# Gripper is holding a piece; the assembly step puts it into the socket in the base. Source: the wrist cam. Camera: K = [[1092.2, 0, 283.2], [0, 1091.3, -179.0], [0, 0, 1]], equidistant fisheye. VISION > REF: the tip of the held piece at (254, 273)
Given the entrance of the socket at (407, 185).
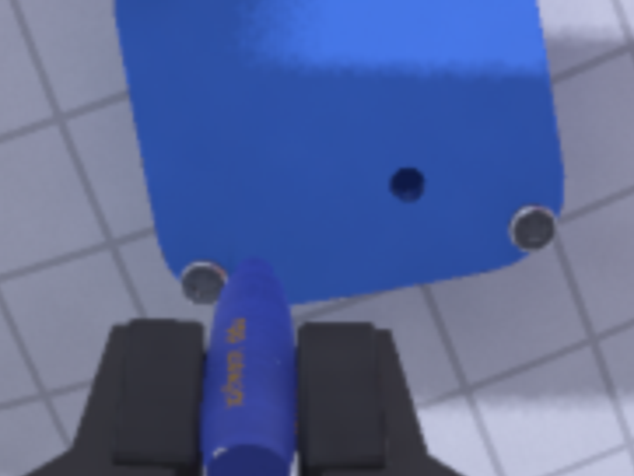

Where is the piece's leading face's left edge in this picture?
(234, 273)
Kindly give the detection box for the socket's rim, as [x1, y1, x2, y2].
[390, 168, 425, 202]
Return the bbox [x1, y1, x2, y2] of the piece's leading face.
[234, 256, 273, 291]
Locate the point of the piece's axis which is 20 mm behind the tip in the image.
(251, 358)
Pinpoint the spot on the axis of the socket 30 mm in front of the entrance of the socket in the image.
(423, 252)
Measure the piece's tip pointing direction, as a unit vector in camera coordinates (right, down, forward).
[-0.01, -0.03, 1.00]
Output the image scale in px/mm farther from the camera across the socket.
7.2
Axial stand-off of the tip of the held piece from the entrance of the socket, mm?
Can't tell exactly when looking along the axis: roughly 19 to 35 mm. A look from the side would help.
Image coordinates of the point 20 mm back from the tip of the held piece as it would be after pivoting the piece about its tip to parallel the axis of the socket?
(237, 338)
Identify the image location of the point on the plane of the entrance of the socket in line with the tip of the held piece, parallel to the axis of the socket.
(267, 221)
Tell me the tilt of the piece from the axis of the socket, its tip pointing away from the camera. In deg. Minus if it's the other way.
-7
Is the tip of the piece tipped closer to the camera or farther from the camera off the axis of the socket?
Closer
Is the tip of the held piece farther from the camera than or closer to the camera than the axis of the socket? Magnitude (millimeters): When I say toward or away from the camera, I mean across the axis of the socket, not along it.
5 mm farther
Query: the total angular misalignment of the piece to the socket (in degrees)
8
